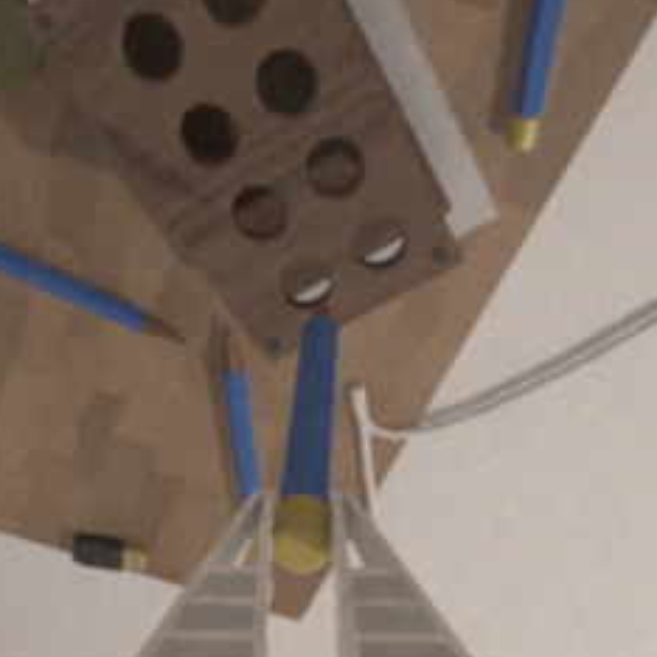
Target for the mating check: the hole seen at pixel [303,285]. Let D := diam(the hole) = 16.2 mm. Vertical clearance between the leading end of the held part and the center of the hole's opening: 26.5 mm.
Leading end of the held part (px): (323,300)
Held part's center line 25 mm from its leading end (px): (320,339)
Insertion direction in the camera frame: [0.04, -0.65, 0.76]
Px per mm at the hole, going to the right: 3.3
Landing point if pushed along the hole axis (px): (325,260)

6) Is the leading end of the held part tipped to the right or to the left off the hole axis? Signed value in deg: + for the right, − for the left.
1

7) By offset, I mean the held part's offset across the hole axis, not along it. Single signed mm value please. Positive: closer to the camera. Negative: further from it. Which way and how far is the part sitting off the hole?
8.5

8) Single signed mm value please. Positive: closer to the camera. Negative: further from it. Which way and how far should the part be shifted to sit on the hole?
-8.5

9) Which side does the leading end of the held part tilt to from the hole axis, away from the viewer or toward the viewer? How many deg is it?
4° away

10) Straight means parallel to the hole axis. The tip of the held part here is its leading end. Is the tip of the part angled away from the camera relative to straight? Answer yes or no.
yes

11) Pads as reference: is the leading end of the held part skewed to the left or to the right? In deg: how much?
4° right
